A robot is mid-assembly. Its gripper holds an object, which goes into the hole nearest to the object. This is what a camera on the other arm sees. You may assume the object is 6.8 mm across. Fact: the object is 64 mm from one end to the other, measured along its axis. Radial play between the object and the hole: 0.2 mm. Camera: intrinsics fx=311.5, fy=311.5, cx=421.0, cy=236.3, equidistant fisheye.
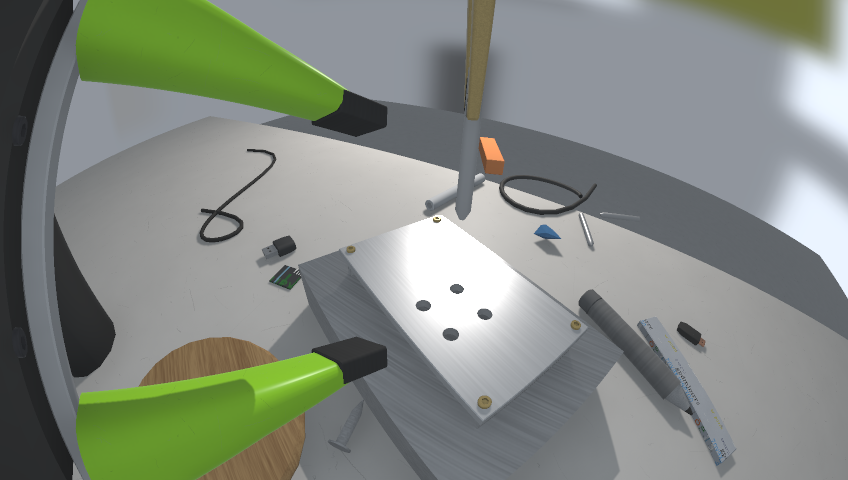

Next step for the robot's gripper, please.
Swing the object's back end 12.3 degrees to the near side, pivoting on its lower end. Move the object 0.23 cm right and 0.15 cm to the near side. Then guide it straight in.
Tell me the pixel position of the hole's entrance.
x=456, y=288
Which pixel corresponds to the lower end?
x=461, y=219
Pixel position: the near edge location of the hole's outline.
x=456, y=293
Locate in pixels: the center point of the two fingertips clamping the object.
x=470, y=114
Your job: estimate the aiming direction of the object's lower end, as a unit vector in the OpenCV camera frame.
[-0.07, 0.92, 0.38]
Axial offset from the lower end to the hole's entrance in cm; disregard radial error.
3.97 cm
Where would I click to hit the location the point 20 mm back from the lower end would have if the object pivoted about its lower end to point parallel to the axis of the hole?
x=467, y=176
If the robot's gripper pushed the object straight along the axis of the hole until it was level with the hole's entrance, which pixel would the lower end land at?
x=452, y=286
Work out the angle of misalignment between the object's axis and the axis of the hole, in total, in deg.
12.3
